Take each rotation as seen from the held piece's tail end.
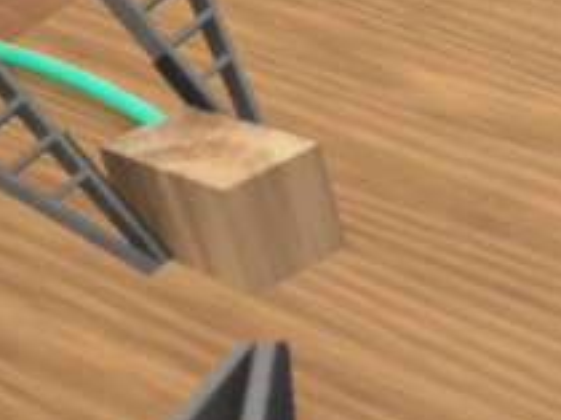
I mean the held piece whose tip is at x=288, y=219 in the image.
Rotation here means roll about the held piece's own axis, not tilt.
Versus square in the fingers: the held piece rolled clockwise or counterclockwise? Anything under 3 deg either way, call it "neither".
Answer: Counterclockwise

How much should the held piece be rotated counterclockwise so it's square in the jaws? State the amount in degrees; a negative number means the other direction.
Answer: -14.1
